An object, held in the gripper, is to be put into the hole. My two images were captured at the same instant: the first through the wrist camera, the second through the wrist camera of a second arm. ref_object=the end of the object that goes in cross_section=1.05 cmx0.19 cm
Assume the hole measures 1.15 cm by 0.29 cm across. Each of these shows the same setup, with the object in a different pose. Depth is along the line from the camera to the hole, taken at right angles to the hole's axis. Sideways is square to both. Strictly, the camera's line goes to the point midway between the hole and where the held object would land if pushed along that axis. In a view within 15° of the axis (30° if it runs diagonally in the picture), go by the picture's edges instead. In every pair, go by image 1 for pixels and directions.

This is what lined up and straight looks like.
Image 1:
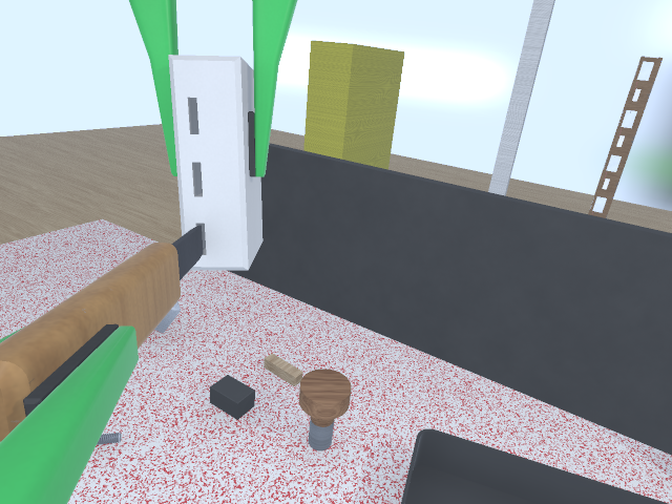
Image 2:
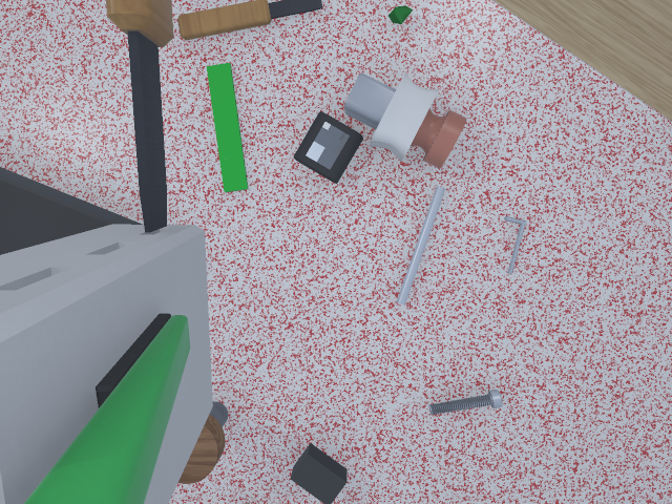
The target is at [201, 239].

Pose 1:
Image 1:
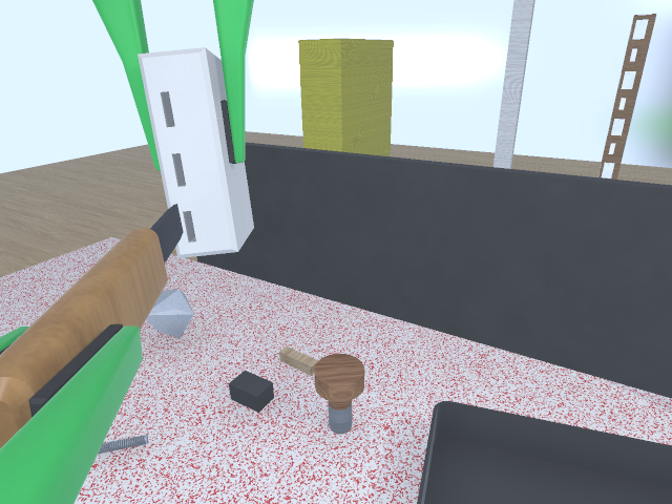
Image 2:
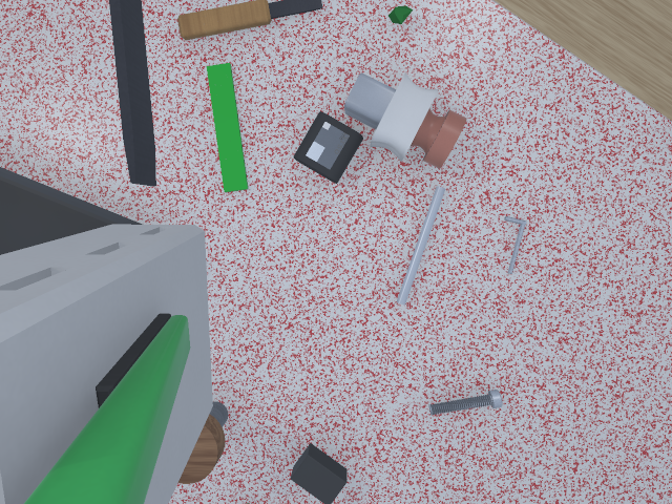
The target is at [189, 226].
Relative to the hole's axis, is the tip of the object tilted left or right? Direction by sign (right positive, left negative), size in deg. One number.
-4
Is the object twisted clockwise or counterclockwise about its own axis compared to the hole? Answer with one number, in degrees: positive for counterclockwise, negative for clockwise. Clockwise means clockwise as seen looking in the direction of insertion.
-1
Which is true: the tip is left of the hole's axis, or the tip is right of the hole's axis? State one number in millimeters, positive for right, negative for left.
-0.5
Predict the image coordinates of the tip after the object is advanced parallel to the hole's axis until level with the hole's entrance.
[187, 213]

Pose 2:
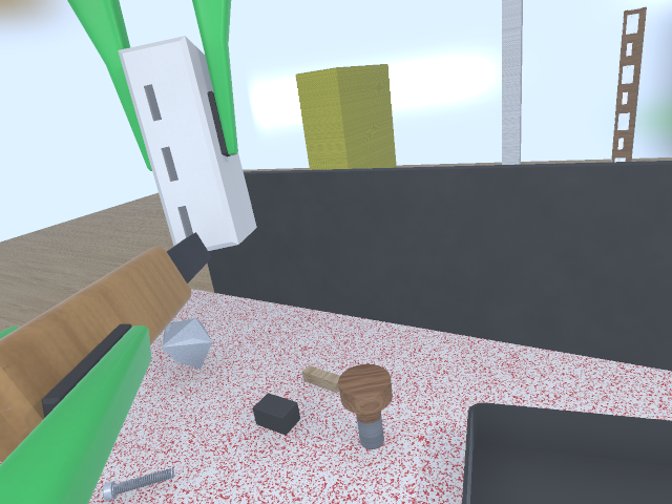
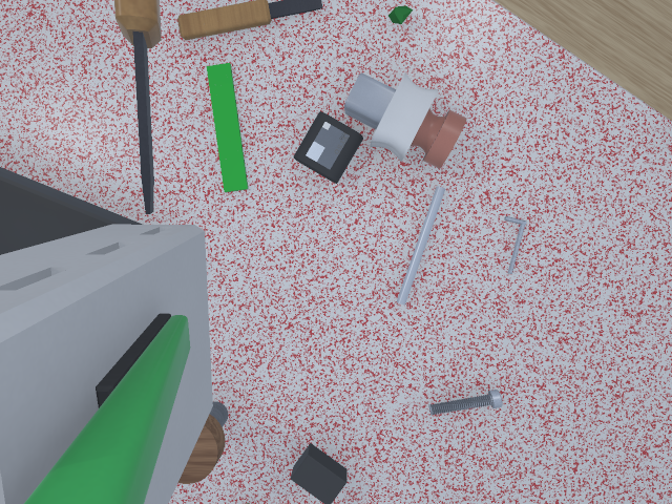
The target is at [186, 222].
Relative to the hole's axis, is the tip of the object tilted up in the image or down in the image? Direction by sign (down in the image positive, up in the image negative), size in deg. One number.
-2
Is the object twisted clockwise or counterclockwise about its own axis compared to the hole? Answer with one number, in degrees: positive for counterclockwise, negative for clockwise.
16
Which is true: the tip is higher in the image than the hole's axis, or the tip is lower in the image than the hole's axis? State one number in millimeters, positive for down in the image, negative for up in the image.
9.6
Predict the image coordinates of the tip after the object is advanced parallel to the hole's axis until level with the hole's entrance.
[204, 243]

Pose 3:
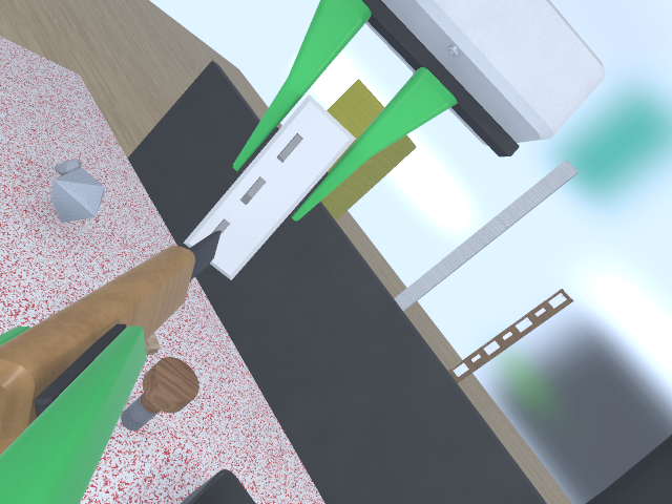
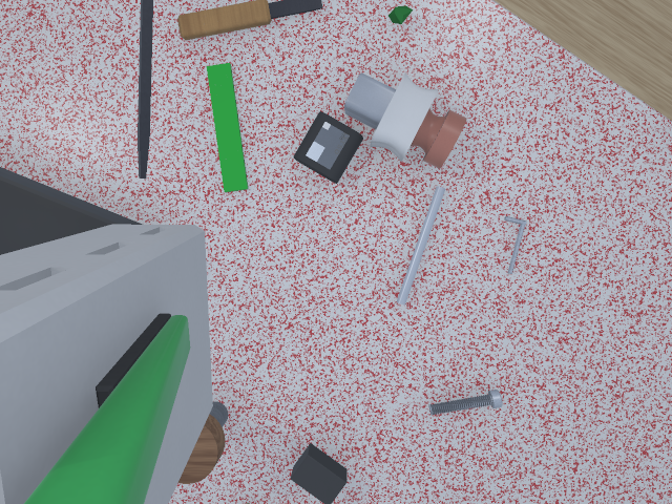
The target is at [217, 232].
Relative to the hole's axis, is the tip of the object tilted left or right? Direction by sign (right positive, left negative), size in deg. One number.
5
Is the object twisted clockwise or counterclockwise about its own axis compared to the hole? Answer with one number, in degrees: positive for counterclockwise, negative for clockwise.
24
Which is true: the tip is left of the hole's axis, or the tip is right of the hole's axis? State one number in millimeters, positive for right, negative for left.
1.5
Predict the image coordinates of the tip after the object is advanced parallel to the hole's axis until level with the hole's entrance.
[221, 237]
